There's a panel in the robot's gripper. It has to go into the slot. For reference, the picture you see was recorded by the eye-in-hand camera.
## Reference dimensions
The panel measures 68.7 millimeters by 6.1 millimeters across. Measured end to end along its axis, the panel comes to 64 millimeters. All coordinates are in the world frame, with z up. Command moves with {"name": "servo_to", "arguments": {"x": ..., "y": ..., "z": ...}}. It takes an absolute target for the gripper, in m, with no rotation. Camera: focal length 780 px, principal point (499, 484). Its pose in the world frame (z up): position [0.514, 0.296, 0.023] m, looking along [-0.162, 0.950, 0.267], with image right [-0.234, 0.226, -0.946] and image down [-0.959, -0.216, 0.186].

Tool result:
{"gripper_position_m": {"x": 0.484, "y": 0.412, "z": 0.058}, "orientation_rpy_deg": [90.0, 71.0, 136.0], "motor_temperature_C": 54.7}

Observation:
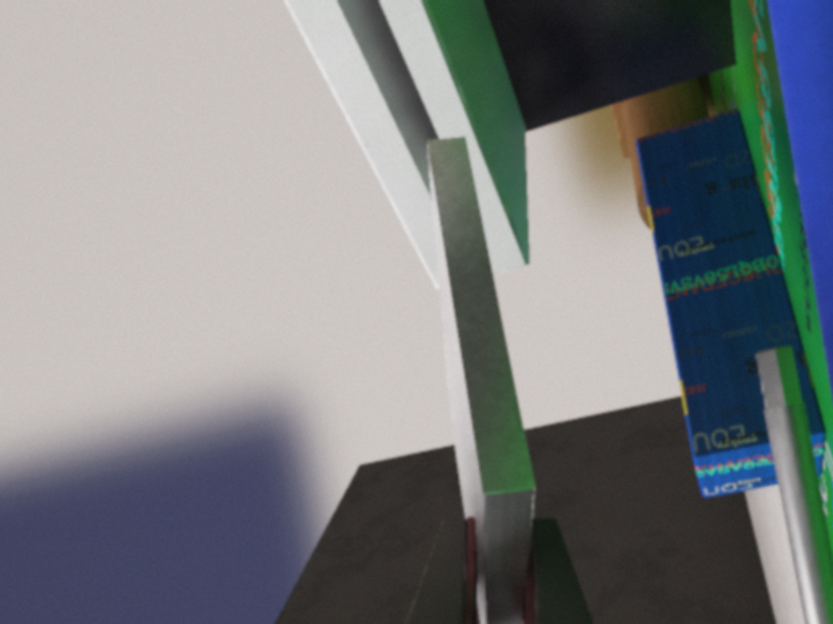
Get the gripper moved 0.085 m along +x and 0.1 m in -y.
{"name": "servo_to", "arguments": {"x": 0.569, "y": 0.312, "z": 0.058}}
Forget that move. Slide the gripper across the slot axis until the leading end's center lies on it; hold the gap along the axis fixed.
{"name": "servo_to", "arguments": {"x": 0.508, "y": 0.389, "z": 0.058}}
